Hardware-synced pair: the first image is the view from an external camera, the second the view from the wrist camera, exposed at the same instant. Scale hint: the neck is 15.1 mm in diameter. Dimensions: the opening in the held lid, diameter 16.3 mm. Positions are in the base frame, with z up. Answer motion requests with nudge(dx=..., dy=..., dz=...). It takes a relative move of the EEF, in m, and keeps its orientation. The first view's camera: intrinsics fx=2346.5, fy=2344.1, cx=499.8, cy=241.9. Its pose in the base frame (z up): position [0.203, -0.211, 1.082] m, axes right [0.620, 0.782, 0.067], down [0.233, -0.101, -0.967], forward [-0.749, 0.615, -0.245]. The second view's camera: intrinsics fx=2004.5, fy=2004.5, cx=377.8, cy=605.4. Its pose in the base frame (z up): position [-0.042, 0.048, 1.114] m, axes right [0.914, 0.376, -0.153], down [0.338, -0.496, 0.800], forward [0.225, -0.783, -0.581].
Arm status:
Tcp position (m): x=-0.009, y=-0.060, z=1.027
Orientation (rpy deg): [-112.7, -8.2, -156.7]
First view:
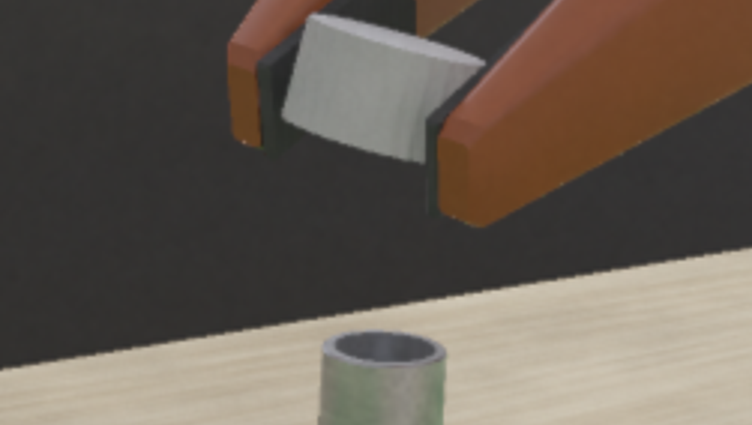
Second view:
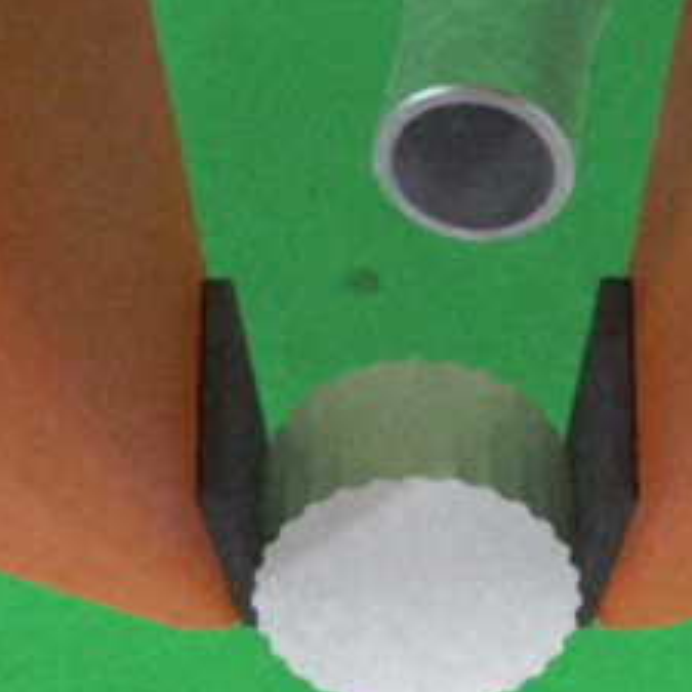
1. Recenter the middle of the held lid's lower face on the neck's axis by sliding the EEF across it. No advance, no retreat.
nudge(dx=-0.002, dy=0.005, dz=0.000)
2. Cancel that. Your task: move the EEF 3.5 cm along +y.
nudge(dx=0.000, dy=0.035, dz=0.000)
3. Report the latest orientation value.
[-112.7, -8.2, -156.7]
